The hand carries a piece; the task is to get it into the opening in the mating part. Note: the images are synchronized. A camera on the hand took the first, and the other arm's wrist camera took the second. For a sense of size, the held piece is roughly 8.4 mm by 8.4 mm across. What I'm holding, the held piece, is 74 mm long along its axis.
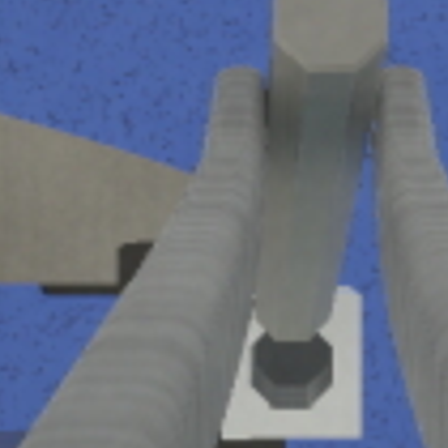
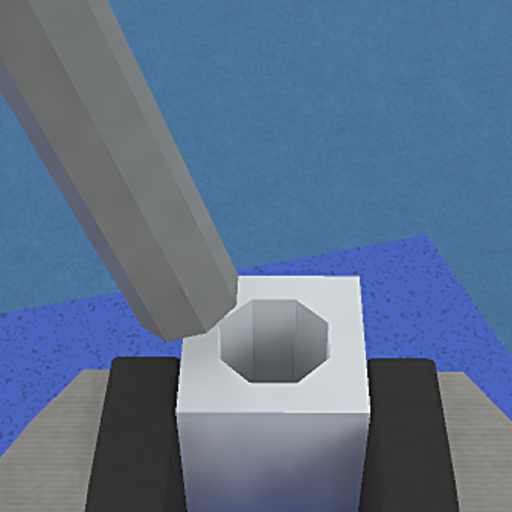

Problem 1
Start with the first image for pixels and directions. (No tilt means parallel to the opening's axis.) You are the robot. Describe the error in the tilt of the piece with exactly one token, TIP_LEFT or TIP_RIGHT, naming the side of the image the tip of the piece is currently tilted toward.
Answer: TIP_LEFT
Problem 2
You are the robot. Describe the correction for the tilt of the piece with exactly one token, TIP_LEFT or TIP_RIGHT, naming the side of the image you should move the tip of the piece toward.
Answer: TIP_RIGHT
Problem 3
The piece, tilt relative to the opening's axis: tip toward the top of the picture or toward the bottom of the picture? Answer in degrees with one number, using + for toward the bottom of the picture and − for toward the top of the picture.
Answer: 18
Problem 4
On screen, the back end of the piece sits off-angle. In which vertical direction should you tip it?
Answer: Down
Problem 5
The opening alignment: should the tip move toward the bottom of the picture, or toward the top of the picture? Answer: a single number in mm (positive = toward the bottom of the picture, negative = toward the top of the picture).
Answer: 6.9
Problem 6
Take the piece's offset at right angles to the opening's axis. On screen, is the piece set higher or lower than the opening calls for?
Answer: higher
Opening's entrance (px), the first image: (291, 366)
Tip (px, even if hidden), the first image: (292, 305)
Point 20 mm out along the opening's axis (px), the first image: (291, 380)
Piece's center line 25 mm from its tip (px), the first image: (302, 233)
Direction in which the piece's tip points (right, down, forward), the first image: [-0.05, 0.48, 0.88]
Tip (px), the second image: (192, 304)
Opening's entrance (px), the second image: (273, 339)
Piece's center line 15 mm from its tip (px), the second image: (117, 165)
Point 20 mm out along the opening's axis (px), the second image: (275, 155)
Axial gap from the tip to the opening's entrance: 4.3 mm
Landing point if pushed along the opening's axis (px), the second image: (194, 338)
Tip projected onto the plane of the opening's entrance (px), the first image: (292, 304)
